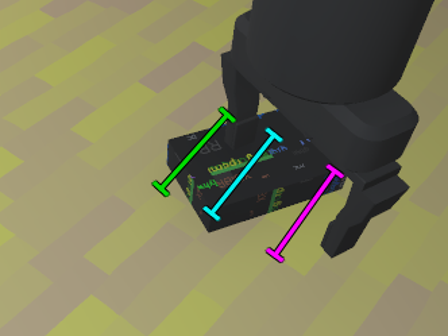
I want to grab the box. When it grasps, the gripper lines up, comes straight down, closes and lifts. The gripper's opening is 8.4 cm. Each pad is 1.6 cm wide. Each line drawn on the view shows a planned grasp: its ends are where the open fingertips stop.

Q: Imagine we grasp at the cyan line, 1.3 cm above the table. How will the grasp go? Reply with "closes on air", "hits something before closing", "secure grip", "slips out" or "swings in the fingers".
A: hits something before closing
